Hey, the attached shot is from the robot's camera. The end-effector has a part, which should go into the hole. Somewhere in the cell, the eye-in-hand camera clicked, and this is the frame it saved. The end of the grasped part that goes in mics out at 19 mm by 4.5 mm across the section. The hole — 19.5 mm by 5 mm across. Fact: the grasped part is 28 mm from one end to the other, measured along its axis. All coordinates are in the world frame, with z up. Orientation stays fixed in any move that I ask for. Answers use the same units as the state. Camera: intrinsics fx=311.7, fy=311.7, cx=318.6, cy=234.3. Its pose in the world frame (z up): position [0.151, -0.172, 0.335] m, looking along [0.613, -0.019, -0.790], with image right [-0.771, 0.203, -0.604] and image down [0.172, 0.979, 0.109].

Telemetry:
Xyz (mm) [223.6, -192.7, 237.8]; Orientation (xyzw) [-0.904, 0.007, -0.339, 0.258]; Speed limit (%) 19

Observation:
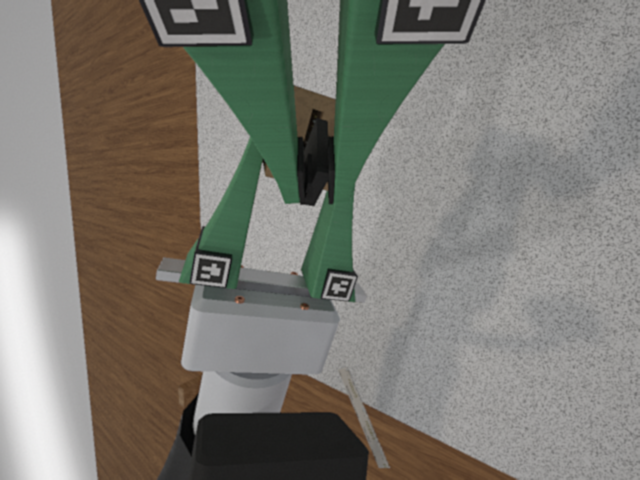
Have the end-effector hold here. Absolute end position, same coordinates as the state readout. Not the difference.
[223.6, -192.7, 237.8]

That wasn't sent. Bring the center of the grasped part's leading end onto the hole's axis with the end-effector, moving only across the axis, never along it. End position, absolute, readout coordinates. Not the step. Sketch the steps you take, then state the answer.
Now at [223.6, -192.7, 237.8]
Move by [0.1, -0.1, 0.1]
x: 223.6 + 0.1 = 223.7
y: -192.7 - 0.1 = -192.8
z: 237.8 + 0.1 = 237.9
=> [223.7, -192.8, 237.9]
